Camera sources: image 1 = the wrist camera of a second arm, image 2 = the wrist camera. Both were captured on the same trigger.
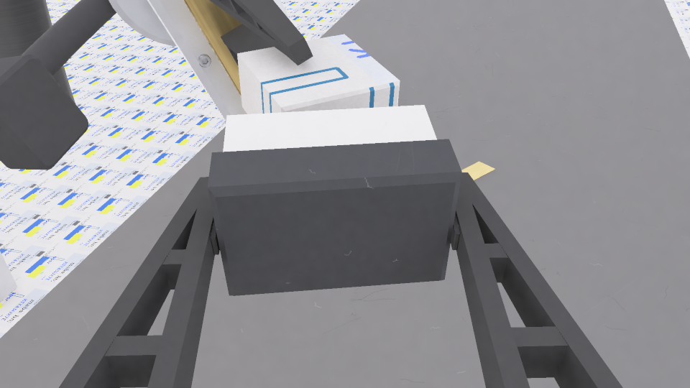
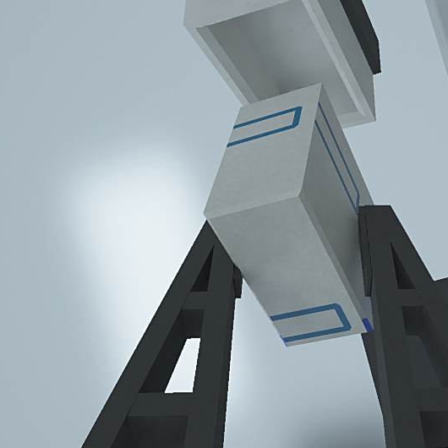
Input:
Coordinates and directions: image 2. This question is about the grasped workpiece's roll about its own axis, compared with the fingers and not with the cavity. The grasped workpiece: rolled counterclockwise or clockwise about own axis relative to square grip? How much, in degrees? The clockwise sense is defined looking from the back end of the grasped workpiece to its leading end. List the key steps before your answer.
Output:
Across its leading end, its midline runs from [279, 171] to [349, 152]
Square in the fingers, that would run from [276, 159] to [351, 164]
So it's rolled about 22° counterclockwise
=> 22° counterclockwise
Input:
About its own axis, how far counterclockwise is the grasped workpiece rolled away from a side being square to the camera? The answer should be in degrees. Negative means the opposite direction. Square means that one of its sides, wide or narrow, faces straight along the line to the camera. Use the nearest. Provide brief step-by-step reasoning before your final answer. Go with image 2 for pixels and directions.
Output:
Across its leading end, its midline runs from [279, 171] to [349, 152]
Square to the camera, that would run from [276, 155] to [350, 168]
So it's rolled about 30° counterclockwise
=> 30
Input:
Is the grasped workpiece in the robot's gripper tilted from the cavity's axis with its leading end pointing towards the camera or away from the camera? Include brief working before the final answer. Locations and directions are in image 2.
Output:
If it were straight, the grasped workpiece would be seen about 56° from end-on
It's seen about 36° from end-on
Its back end leans 56 - 36 = 20° towards the camera, so its leading end points away from the camera
=> away
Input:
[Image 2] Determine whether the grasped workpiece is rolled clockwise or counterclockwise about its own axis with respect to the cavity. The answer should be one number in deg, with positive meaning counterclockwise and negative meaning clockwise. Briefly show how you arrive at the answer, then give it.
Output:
Across its leading end, its midline runs from [279, 171] to [349, 152]
Matched to the cavity, that would run from [278, 169] to [349, 153]
So it's rolled about 2° counterclockwise
=> 2
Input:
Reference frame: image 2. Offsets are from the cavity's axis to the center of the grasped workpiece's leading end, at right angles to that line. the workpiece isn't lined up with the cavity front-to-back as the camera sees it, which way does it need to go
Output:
forward, toward the camera
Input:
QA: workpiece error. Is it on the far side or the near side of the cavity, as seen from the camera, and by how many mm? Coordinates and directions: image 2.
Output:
Far side, 3.3 mm
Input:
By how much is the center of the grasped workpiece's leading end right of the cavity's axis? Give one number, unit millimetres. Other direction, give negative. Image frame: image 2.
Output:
4.5
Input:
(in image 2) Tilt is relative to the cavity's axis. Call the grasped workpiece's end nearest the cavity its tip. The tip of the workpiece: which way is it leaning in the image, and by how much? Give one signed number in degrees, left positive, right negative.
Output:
-7°
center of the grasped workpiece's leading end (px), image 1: [343, 123]
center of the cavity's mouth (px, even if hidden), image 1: [328, 158]
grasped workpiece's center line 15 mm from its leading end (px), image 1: [316, 94]
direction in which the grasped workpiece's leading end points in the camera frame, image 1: [0.45, 0.56, -0.69]
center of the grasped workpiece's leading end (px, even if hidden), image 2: [313, 161]
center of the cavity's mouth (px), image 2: [288, 77]
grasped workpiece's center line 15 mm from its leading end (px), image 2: [304, 214]
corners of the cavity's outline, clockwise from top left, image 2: [206, 31], [300, 3], [358, 116], [279, 135]
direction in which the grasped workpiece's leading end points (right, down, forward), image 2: [0.09, -0.65, 0.76]
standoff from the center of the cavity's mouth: 16.8 mm
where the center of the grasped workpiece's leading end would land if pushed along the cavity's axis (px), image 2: [312, 88]
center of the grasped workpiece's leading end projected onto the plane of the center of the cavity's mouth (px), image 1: [351, 169]
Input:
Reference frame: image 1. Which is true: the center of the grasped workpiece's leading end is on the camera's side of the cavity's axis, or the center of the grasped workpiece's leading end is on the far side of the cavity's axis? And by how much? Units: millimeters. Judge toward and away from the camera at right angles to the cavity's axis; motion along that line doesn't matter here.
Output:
3.5 mm to the far side
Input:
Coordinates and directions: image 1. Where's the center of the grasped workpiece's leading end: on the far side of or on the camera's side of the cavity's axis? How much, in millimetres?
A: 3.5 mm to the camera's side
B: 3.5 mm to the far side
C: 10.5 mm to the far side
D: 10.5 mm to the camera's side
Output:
B
